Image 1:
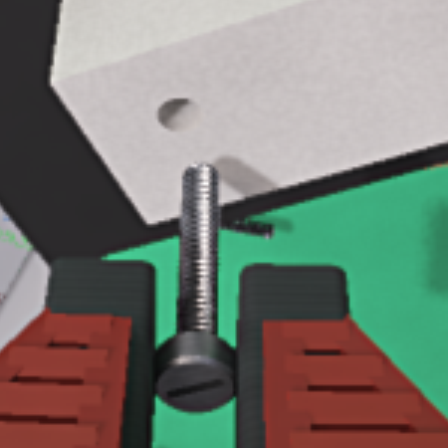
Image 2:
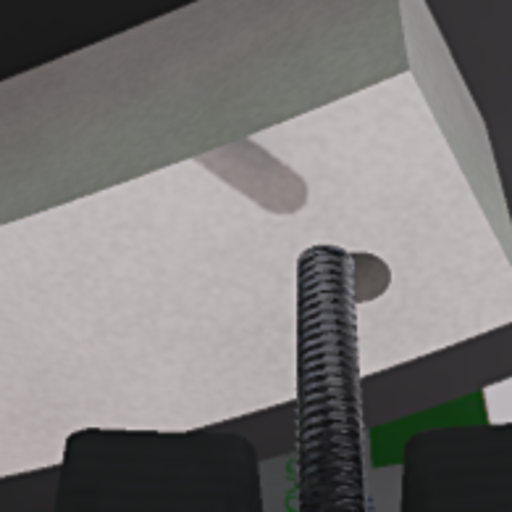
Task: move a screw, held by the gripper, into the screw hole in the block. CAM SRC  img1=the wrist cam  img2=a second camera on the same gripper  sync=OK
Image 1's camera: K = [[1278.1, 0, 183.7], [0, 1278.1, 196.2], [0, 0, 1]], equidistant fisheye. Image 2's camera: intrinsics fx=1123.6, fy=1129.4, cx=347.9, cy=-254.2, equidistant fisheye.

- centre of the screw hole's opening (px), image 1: (180, 115)
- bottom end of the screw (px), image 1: (200, 175)
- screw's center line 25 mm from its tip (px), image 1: (196, 347)
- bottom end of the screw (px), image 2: (325, 262)
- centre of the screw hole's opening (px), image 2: (357, 277)
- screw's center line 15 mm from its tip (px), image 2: (329, 437)
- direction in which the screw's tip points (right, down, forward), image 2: [-0.03, -0.33, 0.94]
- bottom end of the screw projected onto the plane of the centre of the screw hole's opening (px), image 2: (324, 227)
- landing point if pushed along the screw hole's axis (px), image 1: (201, 147)

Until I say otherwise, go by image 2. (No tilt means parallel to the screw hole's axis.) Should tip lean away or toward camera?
away

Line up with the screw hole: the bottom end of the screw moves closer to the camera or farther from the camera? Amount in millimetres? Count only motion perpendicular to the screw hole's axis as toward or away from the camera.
farther, 4.8 mm

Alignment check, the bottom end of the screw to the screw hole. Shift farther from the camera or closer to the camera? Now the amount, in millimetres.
farther, 4.8 mm

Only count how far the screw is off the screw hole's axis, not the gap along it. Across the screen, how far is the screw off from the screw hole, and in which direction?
2.2 mm to the left

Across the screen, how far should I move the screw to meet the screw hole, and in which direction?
2.2 mm to the right

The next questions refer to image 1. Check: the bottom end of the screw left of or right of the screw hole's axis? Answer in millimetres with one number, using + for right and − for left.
+2.3
